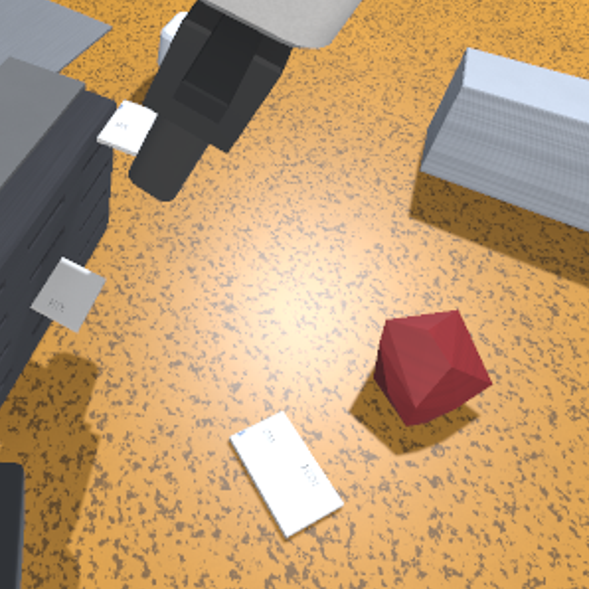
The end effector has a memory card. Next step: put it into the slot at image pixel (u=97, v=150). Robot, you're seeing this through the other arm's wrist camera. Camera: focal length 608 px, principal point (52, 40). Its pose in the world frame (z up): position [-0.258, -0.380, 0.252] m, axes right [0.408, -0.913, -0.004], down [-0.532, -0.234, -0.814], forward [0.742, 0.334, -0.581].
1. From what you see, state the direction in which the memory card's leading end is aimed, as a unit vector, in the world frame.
[0.10, 1.00, 0.00]
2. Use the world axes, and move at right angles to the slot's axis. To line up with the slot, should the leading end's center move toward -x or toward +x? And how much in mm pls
+x, 0.8 mm
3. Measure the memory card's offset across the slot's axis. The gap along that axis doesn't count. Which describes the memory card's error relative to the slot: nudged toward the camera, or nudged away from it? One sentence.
It's nudged toward the camera.
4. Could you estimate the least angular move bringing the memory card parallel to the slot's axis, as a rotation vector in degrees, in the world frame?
[0, 0, 0]
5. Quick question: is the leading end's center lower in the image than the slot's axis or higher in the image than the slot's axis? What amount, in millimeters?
Higher, 13.1 mm
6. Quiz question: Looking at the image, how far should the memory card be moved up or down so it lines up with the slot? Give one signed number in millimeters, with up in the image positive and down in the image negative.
-13.1 mm
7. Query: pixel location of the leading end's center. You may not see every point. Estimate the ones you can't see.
(110, 119)
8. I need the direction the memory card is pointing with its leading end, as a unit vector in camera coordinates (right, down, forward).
[-0.87, -0.28, 0.40]
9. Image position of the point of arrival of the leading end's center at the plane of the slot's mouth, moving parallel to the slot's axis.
(98, 115)
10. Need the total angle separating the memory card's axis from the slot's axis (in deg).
0.0°
